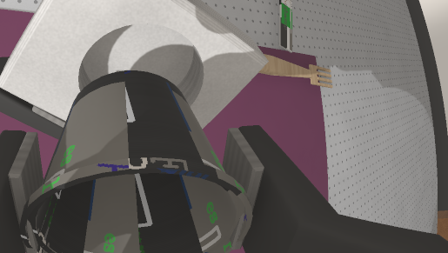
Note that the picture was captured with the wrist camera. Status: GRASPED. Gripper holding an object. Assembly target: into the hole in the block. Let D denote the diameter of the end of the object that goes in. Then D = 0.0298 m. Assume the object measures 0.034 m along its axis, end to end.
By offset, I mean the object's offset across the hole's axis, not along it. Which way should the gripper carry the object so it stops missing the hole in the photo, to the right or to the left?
It should carry it to the right.
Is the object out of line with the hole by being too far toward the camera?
No
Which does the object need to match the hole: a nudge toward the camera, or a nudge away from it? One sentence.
It needs a nudge toward the camera.
